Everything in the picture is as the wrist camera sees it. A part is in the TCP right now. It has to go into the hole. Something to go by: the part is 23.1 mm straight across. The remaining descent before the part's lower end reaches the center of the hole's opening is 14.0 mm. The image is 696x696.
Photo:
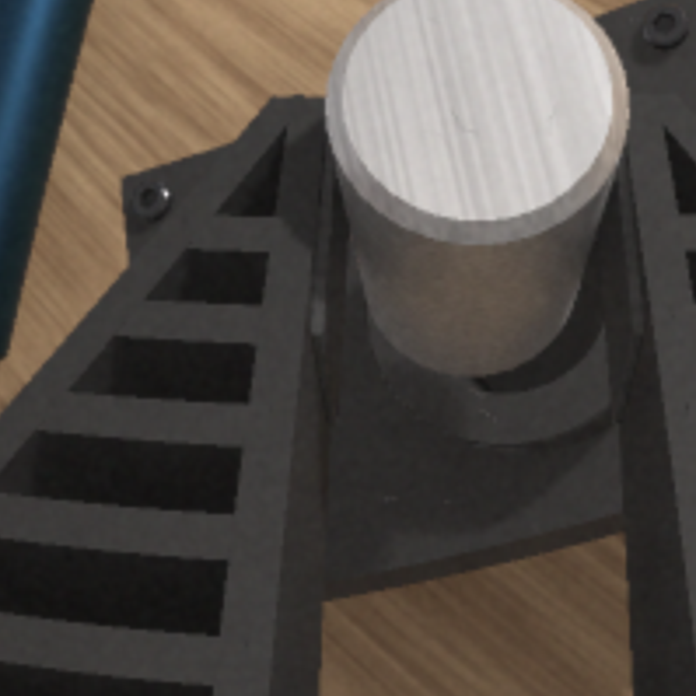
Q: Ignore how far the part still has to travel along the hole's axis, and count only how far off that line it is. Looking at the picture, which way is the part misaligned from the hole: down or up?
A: Down

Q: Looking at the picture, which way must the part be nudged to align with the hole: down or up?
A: Up

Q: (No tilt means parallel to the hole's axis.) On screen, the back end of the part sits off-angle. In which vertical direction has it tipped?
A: Up

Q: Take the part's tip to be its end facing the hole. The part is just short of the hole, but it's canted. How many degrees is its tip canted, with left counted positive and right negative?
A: +19°

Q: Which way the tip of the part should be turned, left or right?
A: It should be turned to the right.

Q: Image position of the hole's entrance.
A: (510, 293)

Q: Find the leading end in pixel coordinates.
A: (470, 277)

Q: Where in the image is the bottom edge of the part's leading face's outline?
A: (470, 366)

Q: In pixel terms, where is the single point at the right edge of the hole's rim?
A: (610, 283)

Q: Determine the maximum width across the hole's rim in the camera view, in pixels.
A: 204 px

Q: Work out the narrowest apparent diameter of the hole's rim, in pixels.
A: 189 px

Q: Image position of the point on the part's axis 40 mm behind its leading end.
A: (475, 142)

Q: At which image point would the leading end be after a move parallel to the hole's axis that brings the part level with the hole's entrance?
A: (508, 303)

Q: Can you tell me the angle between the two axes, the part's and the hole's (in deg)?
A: 20°
